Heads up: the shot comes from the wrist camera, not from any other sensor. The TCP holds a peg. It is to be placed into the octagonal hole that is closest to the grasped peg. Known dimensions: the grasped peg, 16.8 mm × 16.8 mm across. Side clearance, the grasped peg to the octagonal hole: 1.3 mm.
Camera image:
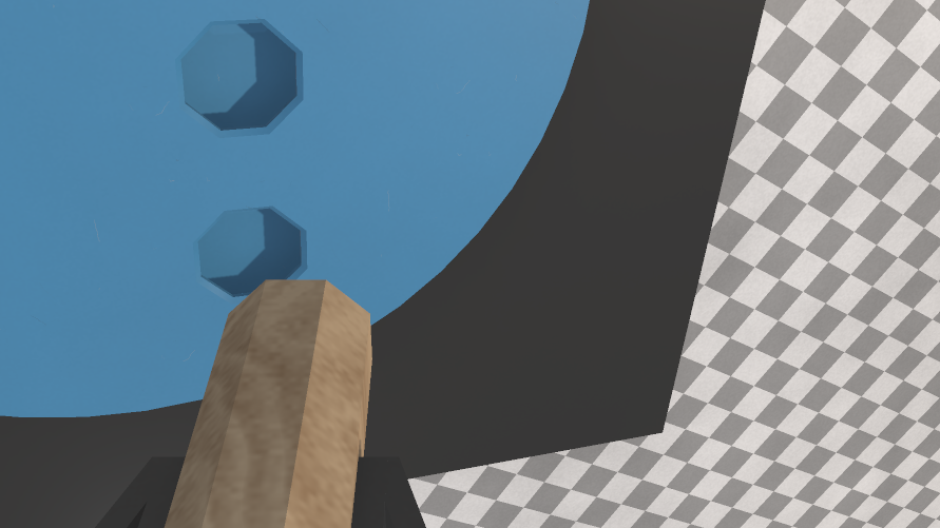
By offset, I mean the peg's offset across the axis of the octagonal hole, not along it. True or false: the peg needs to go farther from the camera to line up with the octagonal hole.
False
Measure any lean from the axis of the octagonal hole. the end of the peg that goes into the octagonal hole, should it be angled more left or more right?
left
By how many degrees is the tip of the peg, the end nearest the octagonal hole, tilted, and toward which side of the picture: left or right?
16.4° to the right
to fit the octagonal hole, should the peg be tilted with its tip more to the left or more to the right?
left
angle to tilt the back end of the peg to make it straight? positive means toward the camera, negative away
-3.2°
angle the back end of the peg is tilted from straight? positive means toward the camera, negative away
+3.2°
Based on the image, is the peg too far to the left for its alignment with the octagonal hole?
Yes
